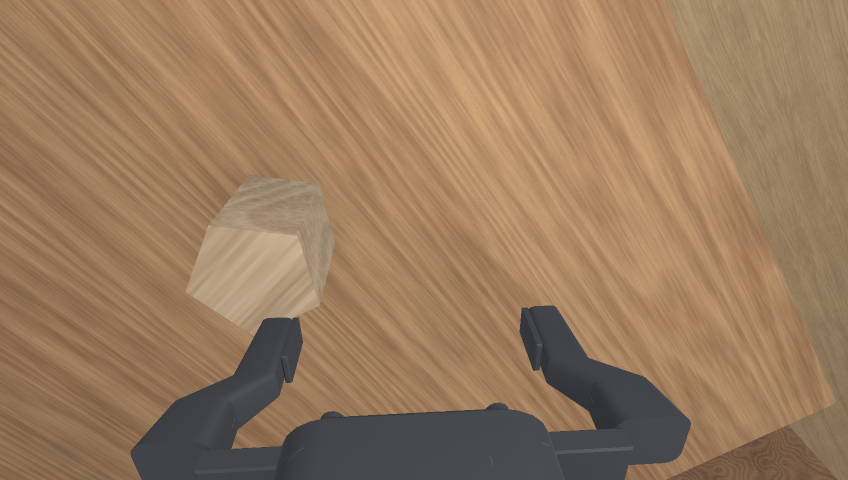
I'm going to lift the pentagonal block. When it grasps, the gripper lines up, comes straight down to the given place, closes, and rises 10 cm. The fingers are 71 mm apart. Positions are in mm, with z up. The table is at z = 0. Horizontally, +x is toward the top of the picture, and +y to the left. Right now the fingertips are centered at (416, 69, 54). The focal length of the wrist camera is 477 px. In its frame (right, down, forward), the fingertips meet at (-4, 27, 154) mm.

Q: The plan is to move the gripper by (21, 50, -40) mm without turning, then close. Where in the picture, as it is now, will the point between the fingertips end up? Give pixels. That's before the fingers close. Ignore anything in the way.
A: (275, 217)

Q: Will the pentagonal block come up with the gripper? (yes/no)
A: yes
